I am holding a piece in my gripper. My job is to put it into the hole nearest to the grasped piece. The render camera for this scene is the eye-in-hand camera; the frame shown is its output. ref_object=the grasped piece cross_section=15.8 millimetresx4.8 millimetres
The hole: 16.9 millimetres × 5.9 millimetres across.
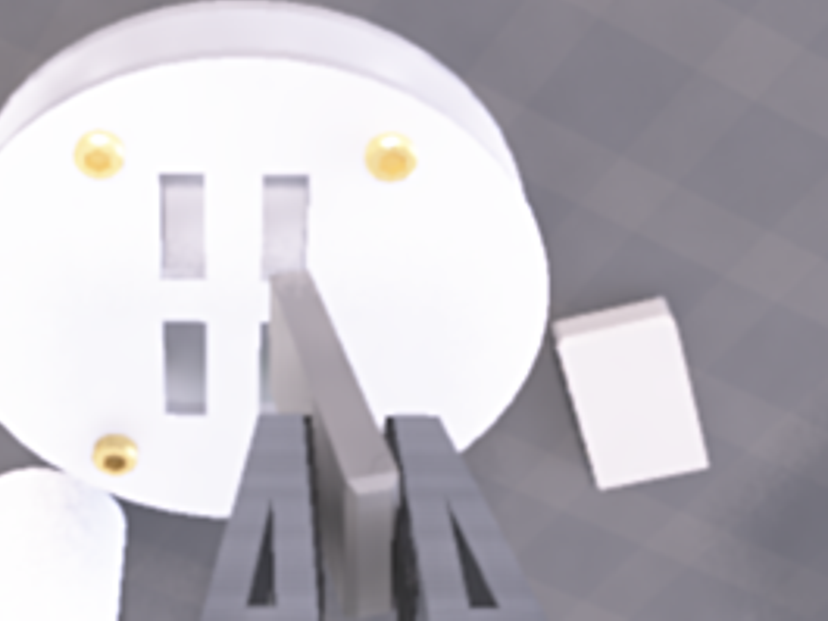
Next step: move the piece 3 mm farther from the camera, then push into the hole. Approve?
Not yet. That move goes the wrong way. Tilt the piece's tail end 12° left and 6° farther from the camera, pivoting on its tip. Move the piece 3 mm closer to the camera. Then push it straight in.
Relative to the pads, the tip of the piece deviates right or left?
left
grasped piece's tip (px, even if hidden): (288, 326)
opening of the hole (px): (284, 228)
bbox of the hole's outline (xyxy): [259, 172, 311, 282]
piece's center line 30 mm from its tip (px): (372, 548)
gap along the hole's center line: 12 mm
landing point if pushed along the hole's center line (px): (283, 250)
